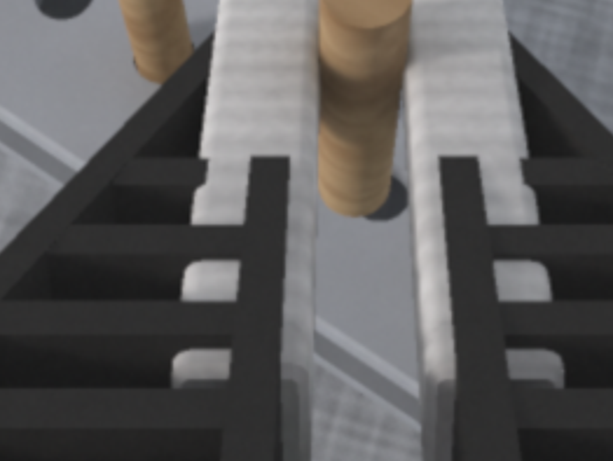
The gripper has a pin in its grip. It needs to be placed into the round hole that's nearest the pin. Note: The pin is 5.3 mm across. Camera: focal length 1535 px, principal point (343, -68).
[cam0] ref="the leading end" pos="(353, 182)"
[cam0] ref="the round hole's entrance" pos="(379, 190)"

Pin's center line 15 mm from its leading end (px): (359, 100)
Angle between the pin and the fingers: 60.2 deg
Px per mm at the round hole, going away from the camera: 10.9
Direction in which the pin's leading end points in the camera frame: [-0.02, 0.50, 0.87]
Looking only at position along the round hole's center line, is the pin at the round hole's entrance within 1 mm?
No
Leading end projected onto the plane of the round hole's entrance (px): (352, 268)
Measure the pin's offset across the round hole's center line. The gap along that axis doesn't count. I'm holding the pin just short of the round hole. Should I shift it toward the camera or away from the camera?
I should shift it away from the camera.
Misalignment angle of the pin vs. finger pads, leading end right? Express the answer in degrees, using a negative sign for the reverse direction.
-1.0
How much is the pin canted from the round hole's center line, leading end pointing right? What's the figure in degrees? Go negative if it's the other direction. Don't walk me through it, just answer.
-1.0
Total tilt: 1.0 deg
